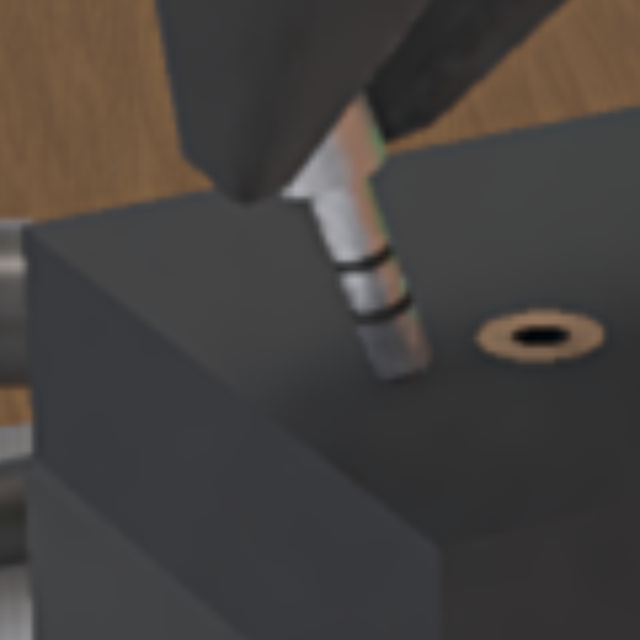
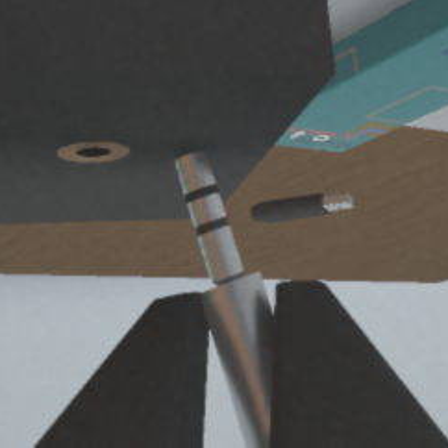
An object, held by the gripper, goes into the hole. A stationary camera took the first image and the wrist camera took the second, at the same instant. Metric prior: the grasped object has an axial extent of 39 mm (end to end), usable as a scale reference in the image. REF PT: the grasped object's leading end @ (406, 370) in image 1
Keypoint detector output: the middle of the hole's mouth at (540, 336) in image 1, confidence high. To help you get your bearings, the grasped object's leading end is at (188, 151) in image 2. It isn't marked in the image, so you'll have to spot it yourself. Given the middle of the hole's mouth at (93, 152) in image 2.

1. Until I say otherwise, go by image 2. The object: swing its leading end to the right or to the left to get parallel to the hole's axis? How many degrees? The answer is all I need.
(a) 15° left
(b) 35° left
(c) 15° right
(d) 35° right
c

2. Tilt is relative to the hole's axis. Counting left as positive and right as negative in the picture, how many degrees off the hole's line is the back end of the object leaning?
-15°

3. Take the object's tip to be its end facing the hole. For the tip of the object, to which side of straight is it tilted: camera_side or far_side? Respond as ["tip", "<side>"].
["tip", "camera_side"]

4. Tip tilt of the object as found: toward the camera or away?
As found, the tip is tilted 7° toward the camera.
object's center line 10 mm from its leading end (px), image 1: (353, 227)
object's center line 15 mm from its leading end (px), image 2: (232, 292)
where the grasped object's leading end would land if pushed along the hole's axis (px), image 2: (188, 147)
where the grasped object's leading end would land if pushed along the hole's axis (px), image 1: (406, 377)

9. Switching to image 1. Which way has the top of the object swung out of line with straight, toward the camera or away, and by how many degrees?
Toward the camera, 4°
